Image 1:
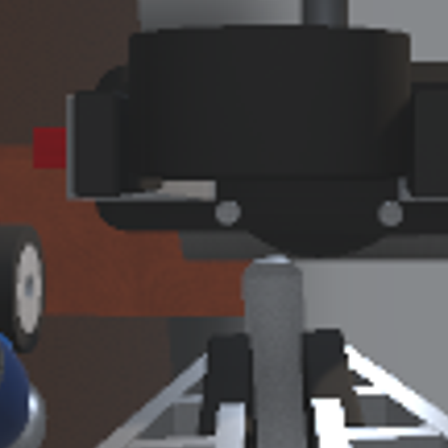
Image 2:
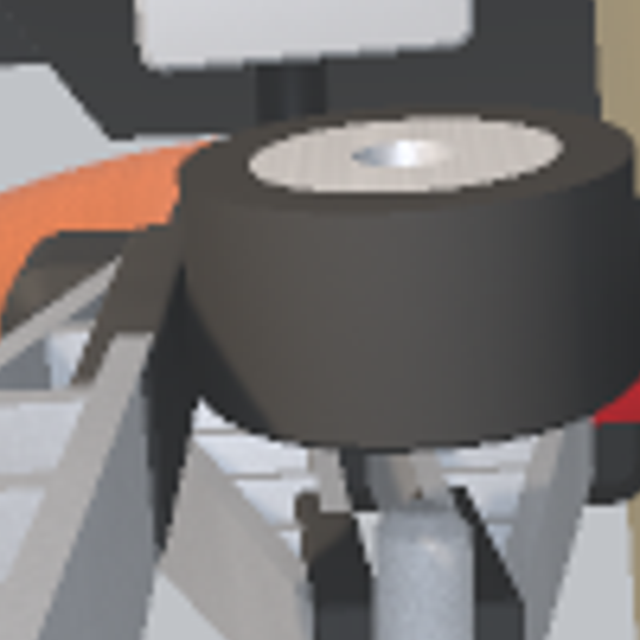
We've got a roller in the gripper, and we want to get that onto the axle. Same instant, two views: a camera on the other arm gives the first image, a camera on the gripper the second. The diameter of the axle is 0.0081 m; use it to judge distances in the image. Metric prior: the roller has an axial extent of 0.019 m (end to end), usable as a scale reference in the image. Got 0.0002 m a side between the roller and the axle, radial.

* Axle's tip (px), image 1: (271,260)
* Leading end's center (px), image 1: (268,178)
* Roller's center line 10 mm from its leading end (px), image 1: (268,103)
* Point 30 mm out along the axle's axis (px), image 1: (259,35)
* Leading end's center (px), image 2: (418,374)
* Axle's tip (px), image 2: (422,508)
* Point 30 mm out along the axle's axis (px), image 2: (417,147)
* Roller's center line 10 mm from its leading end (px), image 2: (411,257)
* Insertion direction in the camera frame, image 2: [0.02, 1.00, 0.09]
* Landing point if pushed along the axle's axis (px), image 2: (420,507)
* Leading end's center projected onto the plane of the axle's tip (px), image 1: (272,260)
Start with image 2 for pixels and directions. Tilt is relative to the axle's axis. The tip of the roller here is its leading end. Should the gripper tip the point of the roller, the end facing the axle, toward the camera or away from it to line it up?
Toward the camera
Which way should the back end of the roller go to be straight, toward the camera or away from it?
Away from the camera, by 6°.
